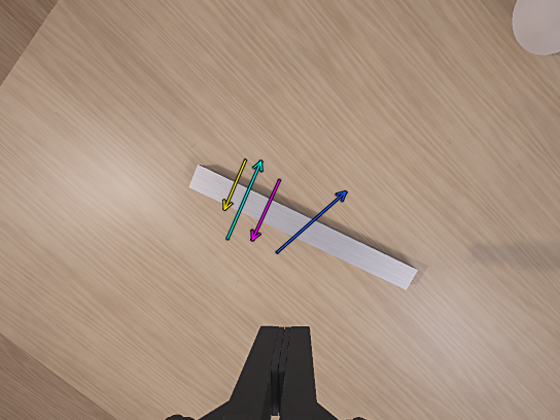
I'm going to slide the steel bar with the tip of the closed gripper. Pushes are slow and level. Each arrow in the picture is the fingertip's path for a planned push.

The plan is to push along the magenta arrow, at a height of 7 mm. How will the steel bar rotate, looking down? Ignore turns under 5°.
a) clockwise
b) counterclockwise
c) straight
b
